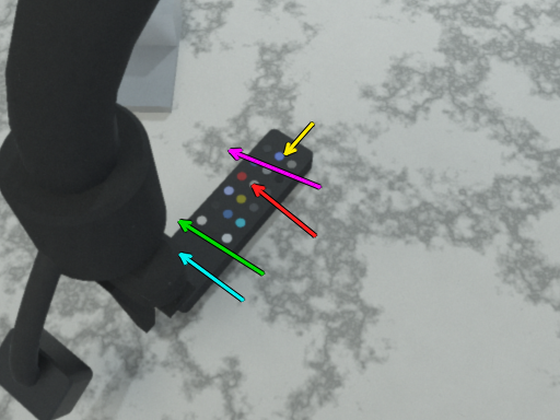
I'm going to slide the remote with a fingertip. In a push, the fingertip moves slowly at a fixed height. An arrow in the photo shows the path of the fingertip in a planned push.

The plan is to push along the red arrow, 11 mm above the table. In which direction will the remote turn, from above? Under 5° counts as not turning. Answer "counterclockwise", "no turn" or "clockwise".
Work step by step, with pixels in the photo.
The push goes from (314, 235) to (253, 186).
In the photo, it goes mostly left.
The center of mass is at (231, 215).
The push's line passes above the center of mass.
Pushing left, above the center of mass, turns it counterclockwise.
Answer: counterclockwise
